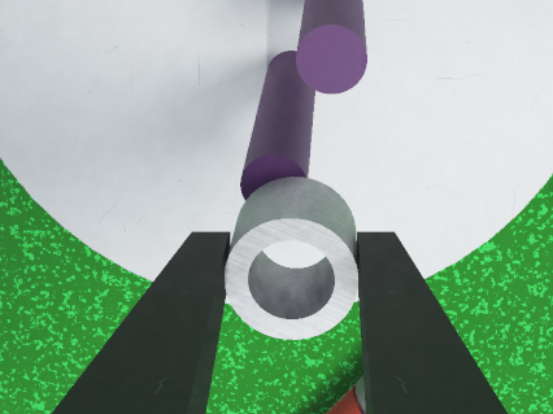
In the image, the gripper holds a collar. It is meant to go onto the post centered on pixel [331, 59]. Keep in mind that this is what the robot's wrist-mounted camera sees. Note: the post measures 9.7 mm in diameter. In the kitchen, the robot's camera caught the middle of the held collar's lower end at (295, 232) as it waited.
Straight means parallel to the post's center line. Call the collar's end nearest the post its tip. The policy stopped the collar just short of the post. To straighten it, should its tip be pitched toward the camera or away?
Its tip should be pitched toward the camera.
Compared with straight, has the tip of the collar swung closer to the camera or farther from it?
farther
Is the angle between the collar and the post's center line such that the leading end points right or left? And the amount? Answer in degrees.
0 deg
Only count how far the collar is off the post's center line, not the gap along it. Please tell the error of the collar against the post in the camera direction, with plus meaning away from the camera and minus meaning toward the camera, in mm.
+25 mm
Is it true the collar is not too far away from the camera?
No
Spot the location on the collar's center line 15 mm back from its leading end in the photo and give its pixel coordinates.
(291, 276)
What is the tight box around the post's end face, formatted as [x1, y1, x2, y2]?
[295, 24, 367, 94]
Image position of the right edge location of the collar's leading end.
(355, 237)
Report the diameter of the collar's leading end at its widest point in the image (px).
120 px
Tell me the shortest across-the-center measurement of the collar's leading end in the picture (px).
110 px
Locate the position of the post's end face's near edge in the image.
(334, 24)
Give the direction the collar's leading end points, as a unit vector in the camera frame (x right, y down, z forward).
[0.01, -0.39, 0.92]
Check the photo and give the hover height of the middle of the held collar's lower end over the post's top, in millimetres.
2 mm
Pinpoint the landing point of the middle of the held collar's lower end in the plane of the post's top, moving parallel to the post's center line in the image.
(296, 226)
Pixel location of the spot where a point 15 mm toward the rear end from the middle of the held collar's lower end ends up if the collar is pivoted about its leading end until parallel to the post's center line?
(290, 283)
